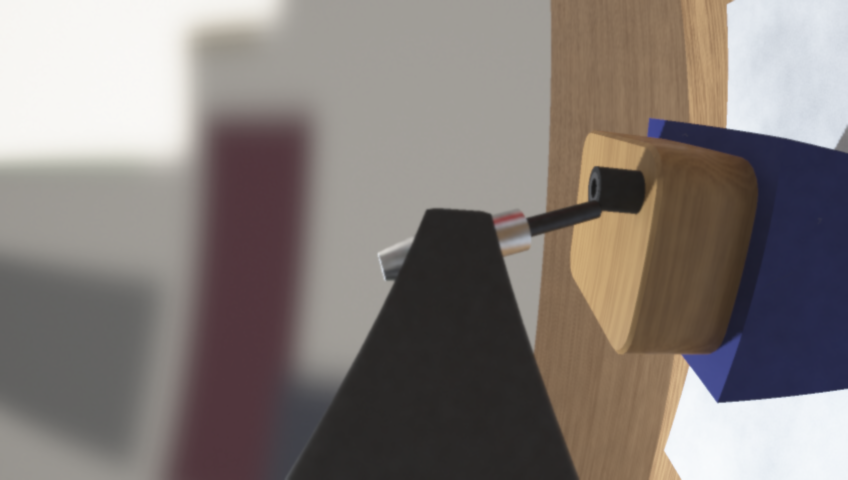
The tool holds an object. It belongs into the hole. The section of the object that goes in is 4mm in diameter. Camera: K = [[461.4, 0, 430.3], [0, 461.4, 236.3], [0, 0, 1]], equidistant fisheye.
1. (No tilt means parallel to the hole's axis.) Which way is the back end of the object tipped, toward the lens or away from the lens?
Toward the lens
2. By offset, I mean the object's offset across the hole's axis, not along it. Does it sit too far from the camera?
No.
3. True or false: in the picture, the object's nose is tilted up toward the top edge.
True
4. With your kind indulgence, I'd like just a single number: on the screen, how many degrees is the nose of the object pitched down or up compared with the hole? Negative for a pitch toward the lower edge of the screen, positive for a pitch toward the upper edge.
+16.9°
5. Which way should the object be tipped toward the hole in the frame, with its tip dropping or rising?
dropping
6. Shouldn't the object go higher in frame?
Yes
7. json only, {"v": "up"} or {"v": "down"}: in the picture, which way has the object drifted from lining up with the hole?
{"v": "down"}
